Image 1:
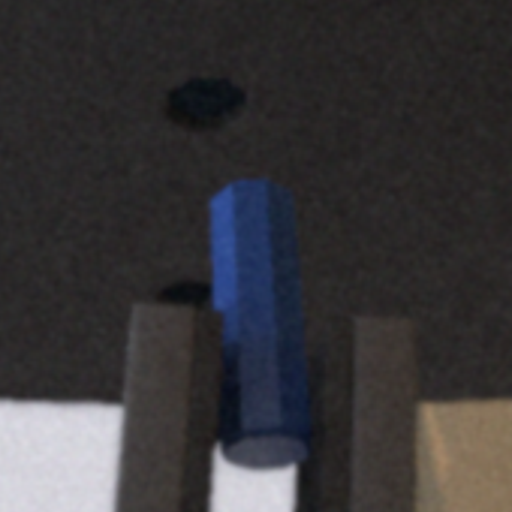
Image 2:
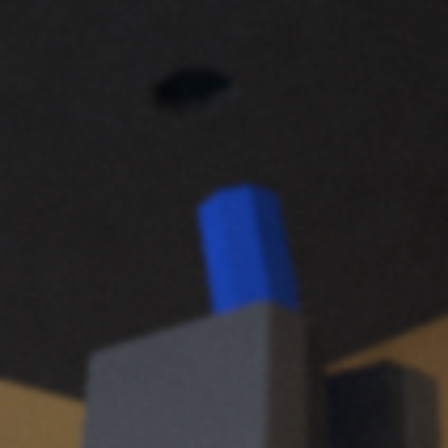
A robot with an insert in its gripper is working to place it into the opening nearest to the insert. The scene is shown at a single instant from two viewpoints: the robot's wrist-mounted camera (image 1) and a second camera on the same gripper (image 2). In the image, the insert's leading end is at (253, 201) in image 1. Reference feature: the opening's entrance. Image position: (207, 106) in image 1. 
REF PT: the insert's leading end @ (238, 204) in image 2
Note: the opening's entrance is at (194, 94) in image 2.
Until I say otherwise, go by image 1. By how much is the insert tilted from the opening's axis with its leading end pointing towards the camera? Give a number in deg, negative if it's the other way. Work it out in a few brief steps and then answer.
Leading end at (253, 201)
20 mm back along its center line: (262, 381)
If it were straight, that would be at (261, 388)
The difference has a component of 6.2 px closer to the camera
At about 4.85 px/mm, that's 6.2 / 4.85 = 1.3 mm
Its tail end leans asin(1.3 / 20) = 4° that way, so its leading end points farther from the camera
Answer: -4
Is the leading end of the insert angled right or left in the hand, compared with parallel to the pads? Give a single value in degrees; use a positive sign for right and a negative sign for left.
-4
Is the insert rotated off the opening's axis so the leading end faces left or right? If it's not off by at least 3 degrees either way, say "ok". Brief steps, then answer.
Leading end at (253, 201)
20 mm back along its center line: (262, 381)
If it were straight, that would be at (261, 388)
The difference has a component of 1.3 px right
At about 11.5 px/mm, that's 1.3 / 11.5 = 0.1 mm
Its tail end leans asin(0.1 / 20) = 0° that way
Answer: ok
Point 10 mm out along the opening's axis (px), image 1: (209, 186)
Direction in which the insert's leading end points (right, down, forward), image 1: [0.01, -0.66, 0.75]
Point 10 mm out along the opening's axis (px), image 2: (202, 175)
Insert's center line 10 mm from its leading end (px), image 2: (254, 293)
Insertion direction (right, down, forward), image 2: [-0.06, -0.76, 0.64]
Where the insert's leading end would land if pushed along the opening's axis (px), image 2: (226, 105)
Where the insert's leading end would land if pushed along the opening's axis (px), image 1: (248, 103)
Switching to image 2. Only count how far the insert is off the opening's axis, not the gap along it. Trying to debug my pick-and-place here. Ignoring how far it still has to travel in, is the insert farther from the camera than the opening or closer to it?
Farther
